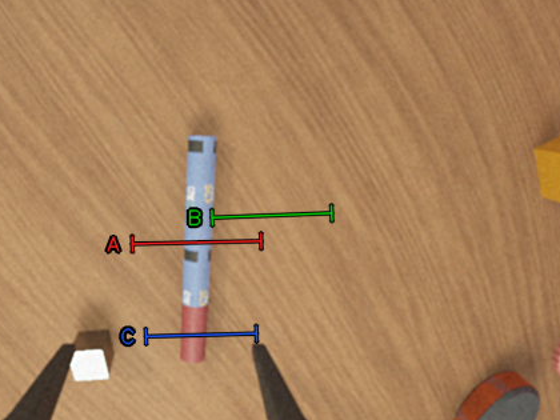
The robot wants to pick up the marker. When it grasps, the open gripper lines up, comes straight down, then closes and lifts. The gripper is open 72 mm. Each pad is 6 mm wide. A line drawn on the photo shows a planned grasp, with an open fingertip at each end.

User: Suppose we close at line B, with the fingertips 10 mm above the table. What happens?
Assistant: A finger hits the marker on the way in.
